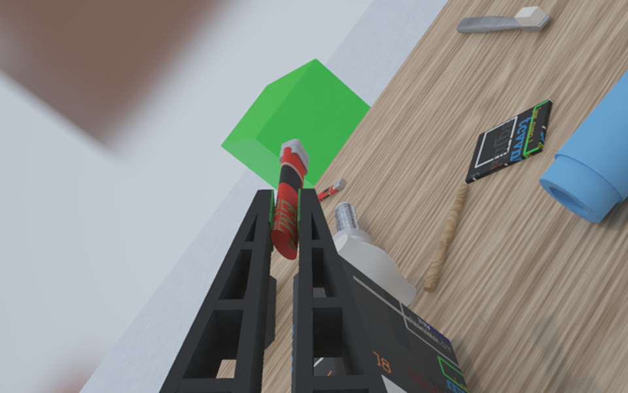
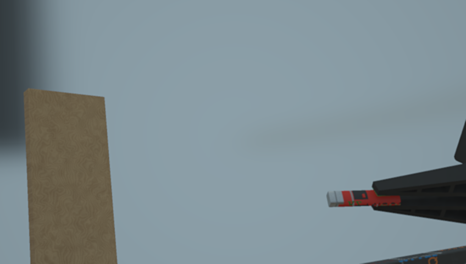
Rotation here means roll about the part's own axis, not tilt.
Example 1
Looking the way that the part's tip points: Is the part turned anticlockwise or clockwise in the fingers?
Anticlockwise

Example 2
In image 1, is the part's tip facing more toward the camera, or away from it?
Away
